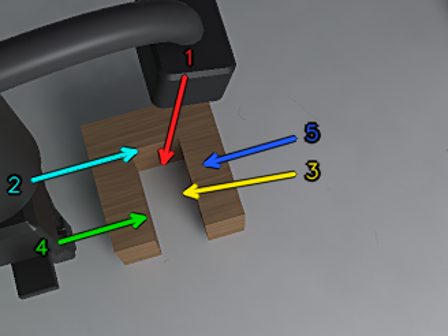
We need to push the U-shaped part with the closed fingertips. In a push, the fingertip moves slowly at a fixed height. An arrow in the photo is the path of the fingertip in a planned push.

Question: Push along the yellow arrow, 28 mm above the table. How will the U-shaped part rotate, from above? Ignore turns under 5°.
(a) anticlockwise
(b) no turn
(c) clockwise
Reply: c
